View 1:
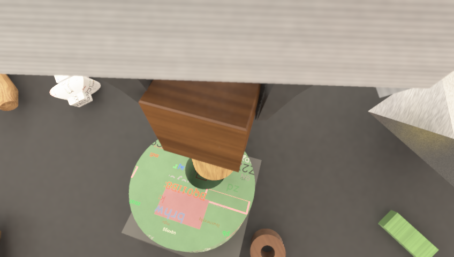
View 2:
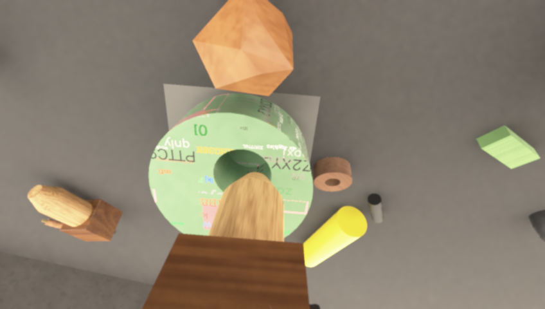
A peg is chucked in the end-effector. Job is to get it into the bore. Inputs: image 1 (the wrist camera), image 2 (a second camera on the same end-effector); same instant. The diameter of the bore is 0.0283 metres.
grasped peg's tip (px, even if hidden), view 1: (215, 168)
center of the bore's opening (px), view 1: (206, 168)
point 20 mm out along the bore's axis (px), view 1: (203, 156)
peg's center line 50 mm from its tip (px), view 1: (213, 128)
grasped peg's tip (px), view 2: (255, 184)
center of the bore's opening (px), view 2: (242, 175)
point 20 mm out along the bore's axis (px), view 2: (235, 201)
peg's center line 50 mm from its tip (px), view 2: (239, 280)
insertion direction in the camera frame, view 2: [0.04, -0.46, 0.89]
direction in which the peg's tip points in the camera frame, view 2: [0.04, -0.46, 0.89]
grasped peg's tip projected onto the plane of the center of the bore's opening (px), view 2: (256, 176)
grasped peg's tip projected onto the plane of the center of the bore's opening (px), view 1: (215, 171)
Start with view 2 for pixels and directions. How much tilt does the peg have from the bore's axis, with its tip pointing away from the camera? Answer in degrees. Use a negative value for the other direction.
0
